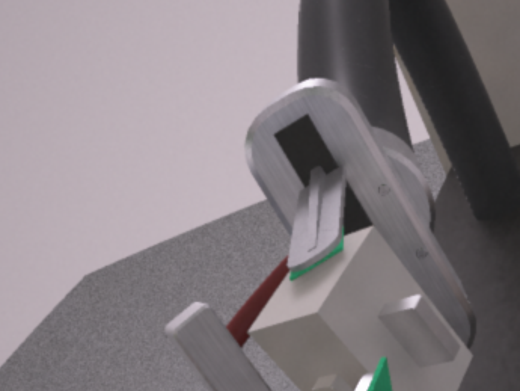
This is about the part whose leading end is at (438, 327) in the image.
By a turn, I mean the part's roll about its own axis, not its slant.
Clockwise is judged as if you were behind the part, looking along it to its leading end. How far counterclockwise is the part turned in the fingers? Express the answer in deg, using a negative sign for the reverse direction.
-8
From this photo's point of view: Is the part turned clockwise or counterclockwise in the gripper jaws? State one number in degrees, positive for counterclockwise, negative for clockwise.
+8
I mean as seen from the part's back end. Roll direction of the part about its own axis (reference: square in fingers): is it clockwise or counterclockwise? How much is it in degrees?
clockwise, 8°
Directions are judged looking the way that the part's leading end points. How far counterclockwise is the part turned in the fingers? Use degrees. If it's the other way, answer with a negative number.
-8
